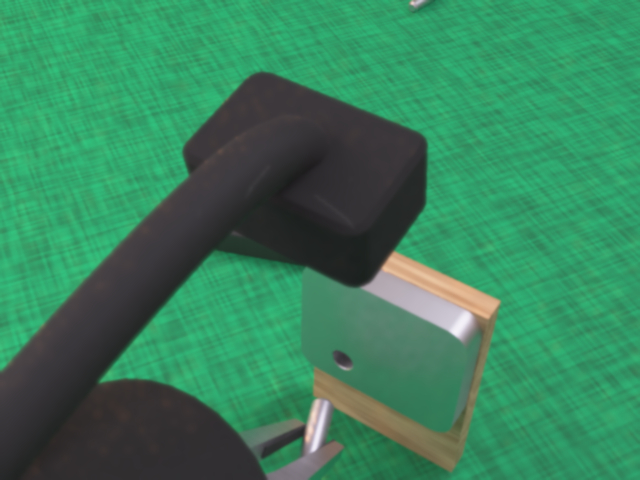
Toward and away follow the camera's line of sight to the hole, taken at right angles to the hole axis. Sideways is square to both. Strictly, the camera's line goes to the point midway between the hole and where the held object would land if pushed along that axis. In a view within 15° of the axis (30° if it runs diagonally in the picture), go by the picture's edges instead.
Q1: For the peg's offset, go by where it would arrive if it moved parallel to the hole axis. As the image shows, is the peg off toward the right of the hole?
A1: Yes

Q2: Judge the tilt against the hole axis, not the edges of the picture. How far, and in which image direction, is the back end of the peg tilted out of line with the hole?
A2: 21° to the right

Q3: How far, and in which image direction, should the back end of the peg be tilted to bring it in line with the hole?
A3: 21° to the left

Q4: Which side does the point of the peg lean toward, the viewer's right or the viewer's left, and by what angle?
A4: The viewer's left, 21°

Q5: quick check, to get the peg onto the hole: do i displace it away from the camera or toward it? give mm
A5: toward the camera, 1.5 mm
